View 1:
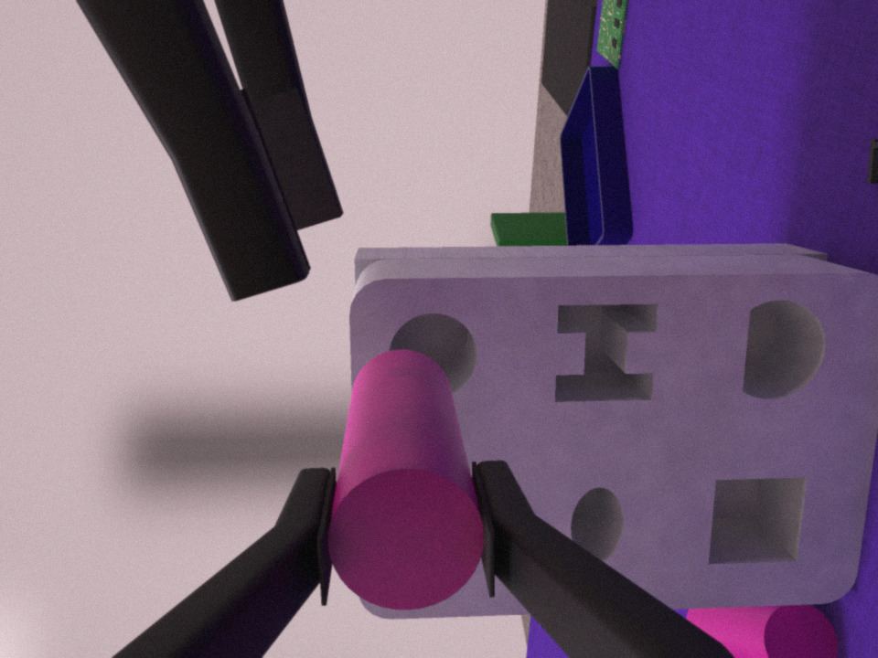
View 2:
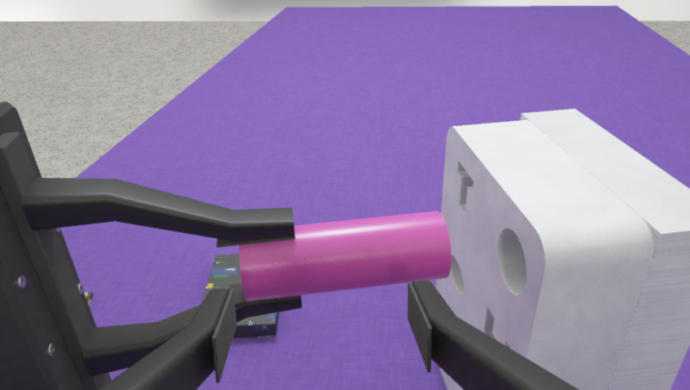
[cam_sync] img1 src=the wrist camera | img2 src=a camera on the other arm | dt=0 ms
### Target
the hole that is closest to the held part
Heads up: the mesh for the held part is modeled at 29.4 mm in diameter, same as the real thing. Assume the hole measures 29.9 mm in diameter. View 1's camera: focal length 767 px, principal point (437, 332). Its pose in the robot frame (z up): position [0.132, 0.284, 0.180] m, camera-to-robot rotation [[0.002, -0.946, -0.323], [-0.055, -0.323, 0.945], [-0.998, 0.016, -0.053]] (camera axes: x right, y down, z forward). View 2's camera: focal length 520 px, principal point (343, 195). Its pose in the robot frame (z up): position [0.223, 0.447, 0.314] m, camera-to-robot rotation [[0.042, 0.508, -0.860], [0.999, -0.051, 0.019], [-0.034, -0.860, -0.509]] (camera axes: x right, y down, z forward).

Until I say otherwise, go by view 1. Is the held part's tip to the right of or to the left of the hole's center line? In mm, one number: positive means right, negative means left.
-11.2
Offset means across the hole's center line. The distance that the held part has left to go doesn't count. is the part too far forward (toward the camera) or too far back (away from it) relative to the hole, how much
too far back, 2.4 mm
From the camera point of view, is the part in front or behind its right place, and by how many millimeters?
Behind, 2.4 mm
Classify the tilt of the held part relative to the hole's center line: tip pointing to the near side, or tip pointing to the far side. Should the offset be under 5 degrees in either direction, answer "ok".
ok
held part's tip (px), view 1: (401, 397)
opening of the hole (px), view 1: (433, 356)
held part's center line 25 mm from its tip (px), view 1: (402, 427)
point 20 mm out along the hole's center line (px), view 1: (436, 373)
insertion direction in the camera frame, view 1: [-0.06, -0.24, 0.97]
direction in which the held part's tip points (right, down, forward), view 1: [-0.06, -0.24, 0.97]
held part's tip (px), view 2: (440, 244)
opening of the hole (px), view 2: (511, 261)
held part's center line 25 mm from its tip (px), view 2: (384, 250)
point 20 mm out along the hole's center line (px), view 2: (467, 266)
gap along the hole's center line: 32.1 mm
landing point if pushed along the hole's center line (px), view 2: (511, 237)
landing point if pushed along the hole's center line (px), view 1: (400, 367)
